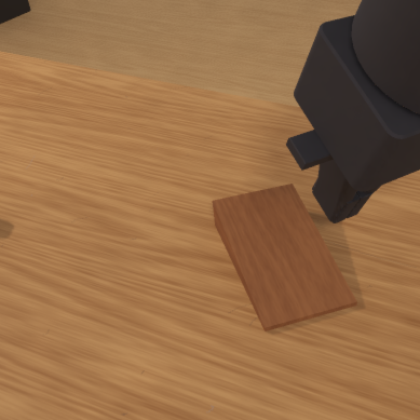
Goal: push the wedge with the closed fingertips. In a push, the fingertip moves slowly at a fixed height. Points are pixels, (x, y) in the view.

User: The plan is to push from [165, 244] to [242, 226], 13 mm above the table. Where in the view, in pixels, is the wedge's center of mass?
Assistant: [273, 241]

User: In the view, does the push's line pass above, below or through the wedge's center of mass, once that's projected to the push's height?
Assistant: Above it

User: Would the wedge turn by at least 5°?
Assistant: Yes.
